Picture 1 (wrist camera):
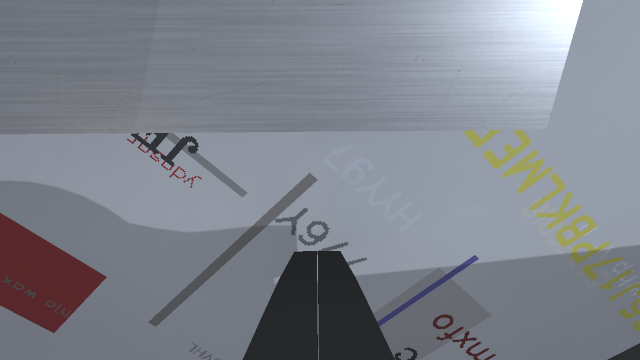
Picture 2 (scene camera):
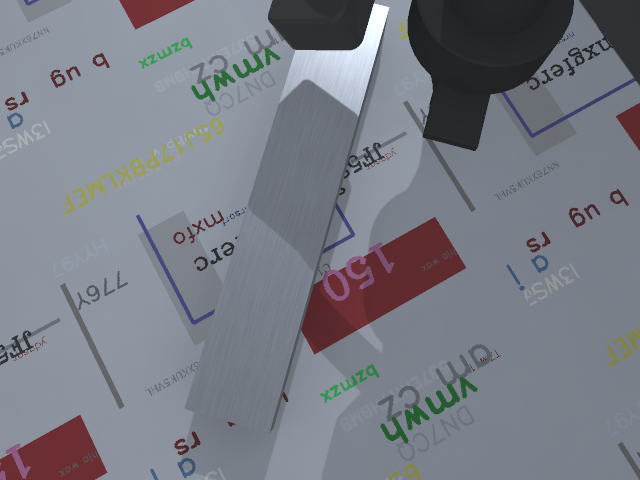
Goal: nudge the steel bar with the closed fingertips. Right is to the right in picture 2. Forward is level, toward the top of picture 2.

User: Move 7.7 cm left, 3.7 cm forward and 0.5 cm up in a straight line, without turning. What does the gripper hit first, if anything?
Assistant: The steel bar
